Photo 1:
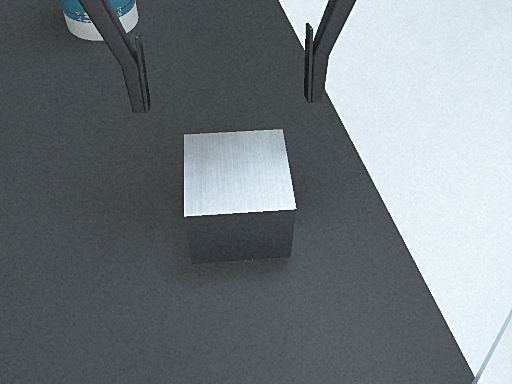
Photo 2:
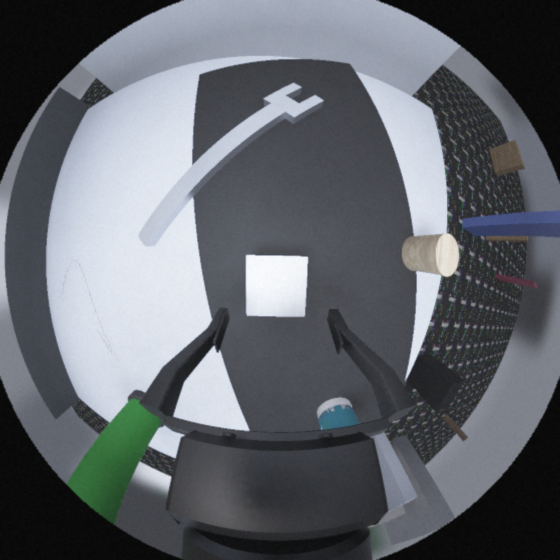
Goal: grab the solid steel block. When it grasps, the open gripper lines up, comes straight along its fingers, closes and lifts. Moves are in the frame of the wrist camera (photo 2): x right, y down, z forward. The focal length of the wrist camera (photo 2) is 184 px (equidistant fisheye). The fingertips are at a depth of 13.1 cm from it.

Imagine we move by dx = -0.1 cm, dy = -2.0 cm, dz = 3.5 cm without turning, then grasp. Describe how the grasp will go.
It's held firmly, and lifts cleanly.

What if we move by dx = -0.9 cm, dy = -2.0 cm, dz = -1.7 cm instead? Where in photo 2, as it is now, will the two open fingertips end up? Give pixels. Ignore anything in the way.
(209, 287) and (322, 289)

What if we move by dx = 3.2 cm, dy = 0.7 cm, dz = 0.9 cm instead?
(272, 320) and (360, 319)

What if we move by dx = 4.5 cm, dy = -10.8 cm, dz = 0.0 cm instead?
(289, 175) and (372, 185)

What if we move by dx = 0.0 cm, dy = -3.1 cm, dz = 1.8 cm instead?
(234, 272) and (322, 273)
